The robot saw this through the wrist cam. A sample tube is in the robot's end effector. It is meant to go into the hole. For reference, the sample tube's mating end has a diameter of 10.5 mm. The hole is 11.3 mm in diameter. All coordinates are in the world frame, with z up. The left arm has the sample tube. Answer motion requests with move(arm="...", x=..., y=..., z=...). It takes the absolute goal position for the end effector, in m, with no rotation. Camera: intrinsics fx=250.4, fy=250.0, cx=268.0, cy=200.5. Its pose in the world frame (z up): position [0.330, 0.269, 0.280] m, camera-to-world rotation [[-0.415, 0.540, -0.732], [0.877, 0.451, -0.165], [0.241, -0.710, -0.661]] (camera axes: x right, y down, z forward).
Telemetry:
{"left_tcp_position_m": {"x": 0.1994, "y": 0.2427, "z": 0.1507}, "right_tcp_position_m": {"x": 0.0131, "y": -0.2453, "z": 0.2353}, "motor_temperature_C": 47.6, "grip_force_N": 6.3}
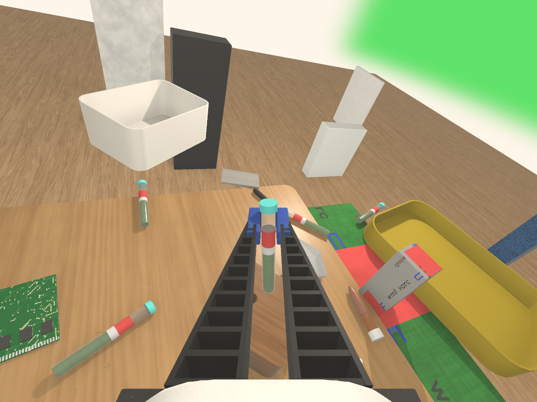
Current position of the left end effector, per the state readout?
{"x": 0.1994, "y": 0.2427, "z": 0.1507}
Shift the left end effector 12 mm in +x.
move(arm="left", x=0.2114, y=0.2427, z=0.1507)
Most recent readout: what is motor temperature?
47.6 C
